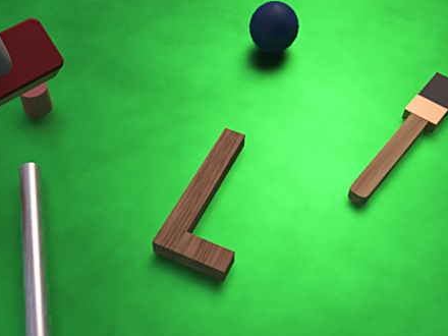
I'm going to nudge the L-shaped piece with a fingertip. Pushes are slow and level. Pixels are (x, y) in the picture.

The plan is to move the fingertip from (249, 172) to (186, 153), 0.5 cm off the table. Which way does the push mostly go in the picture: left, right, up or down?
left

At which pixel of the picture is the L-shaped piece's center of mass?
(202, 204)

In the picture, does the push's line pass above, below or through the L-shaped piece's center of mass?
Above it

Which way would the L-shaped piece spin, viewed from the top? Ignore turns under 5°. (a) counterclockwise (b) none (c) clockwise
a
